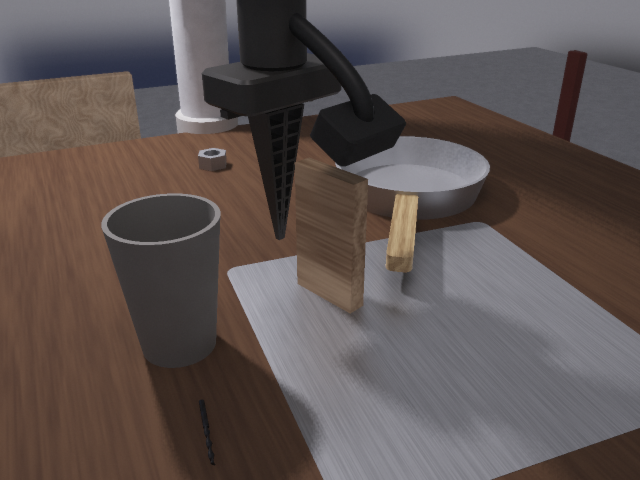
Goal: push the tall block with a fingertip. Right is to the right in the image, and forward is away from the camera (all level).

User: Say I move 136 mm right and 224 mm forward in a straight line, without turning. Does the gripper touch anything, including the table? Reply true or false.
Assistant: true
